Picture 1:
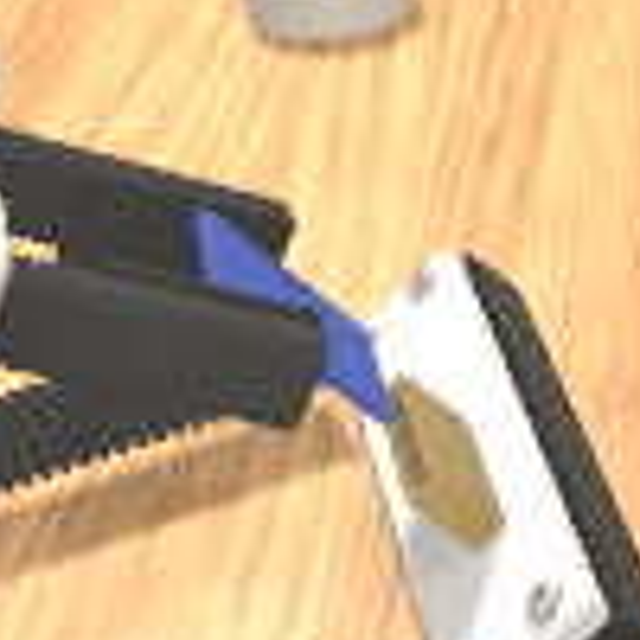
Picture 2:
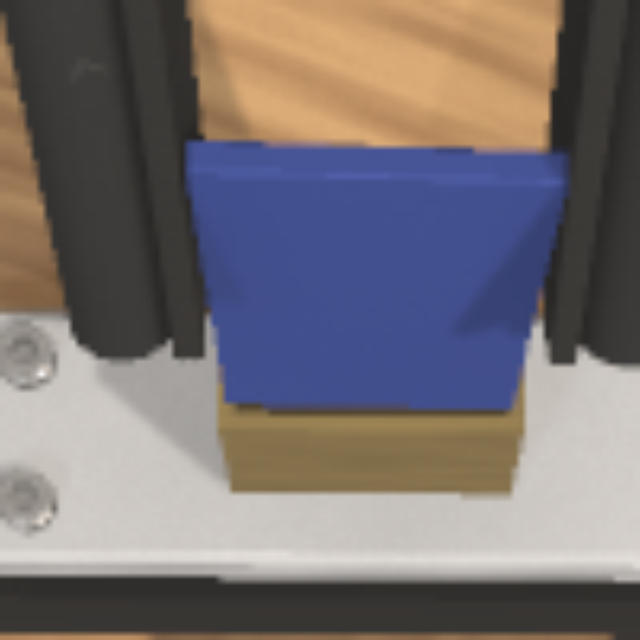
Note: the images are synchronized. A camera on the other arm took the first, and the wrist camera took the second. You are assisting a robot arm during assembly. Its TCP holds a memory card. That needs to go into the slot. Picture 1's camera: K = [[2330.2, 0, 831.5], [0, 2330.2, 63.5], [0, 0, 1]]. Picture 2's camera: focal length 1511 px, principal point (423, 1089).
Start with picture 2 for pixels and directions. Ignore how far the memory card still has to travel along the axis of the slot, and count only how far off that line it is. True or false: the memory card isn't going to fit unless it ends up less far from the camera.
False
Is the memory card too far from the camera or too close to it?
Too close to the camera, by 4 mm.
